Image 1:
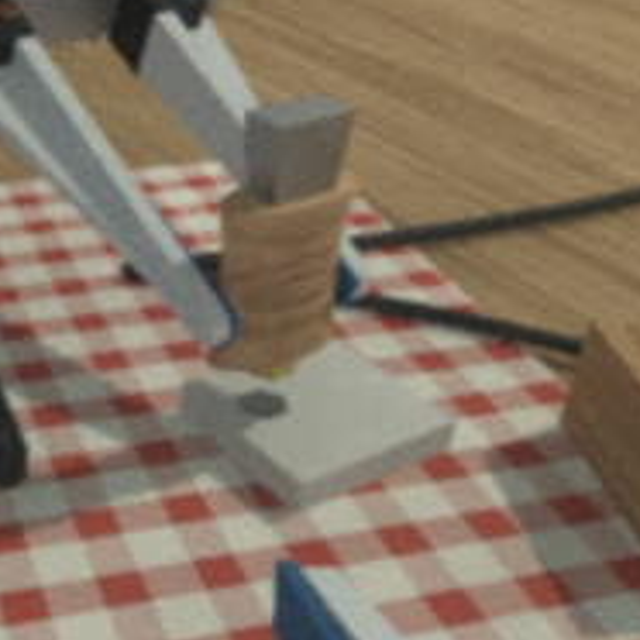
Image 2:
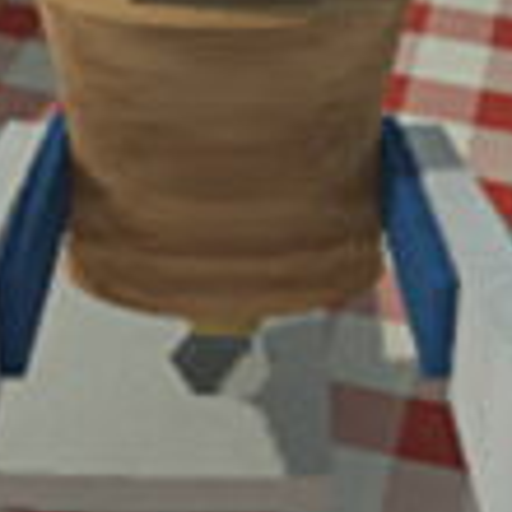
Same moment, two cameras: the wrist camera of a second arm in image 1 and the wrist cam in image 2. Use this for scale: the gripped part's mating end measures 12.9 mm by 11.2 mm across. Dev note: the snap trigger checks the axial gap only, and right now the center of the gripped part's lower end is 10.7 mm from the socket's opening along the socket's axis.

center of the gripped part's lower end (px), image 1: [267, 366]
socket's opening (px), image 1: [262, 404]
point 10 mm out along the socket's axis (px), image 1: [267, 369]
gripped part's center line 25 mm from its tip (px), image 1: [279, 271]
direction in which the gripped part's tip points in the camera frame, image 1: [0.01, 0.81, 0.58]
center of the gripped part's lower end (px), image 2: [224, 299]
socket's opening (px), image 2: [224, 358]
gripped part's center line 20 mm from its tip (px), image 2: [224, 170]
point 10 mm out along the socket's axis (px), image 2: [224, 303]
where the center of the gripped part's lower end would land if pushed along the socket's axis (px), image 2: [224, 358]
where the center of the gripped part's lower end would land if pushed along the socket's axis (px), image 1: [262, 404]
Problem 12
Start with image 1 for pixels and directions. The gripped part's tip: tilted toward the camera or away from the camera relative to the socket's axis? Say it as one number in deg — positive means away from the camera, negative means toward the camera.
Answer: 0
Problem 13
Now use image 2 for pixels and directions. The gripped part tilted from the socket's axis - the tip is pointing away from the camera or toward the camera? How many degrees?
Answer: 0 deg
